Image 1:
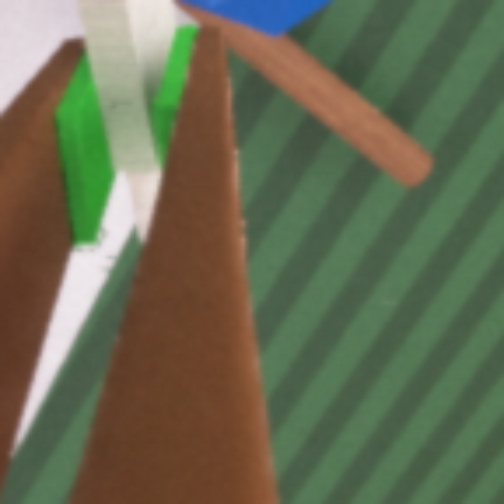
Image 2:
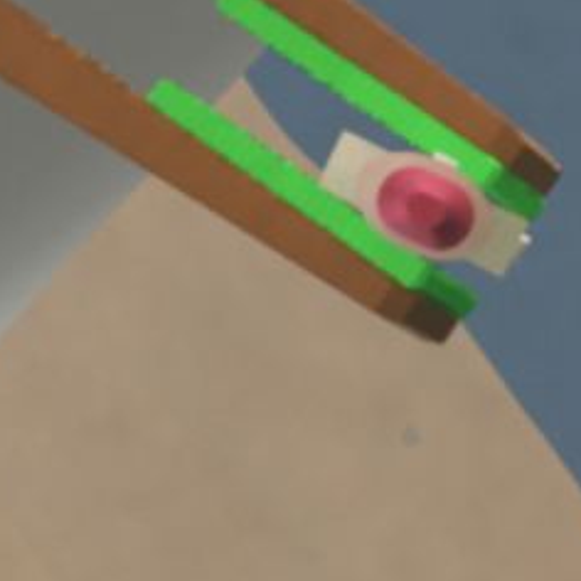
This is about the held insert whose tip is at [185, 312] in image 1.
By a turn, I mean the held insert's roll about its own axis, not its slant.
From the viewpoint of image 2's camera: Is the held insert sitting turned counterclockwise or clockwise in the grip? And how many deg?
counterclockwise, 9°
